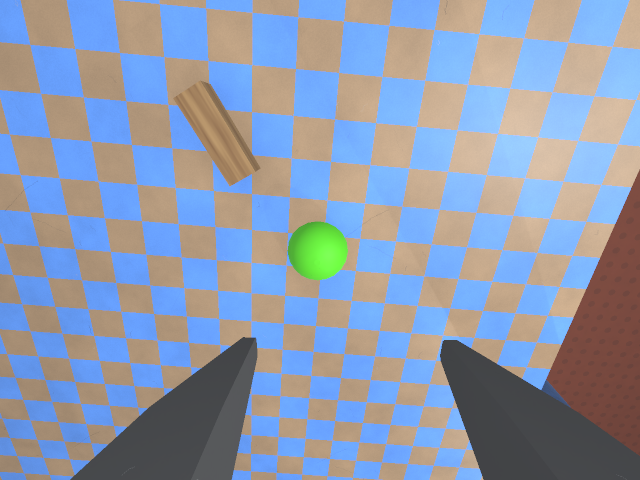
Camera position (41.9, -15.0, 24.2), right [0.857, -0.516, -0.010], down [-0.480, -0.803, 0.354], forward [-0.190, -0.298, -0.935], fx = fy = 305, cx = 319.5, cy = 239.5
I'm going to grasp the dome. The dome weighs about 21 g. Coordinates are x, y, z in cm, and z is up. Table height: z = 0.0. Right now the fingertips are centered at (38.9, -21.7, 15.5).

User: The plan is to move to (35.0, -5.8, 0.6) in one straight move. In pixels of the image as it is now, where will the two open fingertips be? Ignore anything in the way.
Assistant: (118, 55) and (214, 56)

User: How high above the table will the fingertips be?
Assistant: 0.6 cm

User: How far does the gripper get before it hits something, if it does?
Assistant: All the way

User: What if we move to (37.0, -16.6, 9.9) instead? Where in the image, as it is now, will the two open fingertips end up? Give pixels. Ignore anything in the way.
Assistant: (187, 210) and (321, 211)

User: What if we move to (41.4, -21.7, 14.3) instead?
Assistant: (317, 297) and (491, 299)

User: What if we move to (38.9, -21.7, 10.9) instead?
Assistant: (275, 283) and (407, 285)
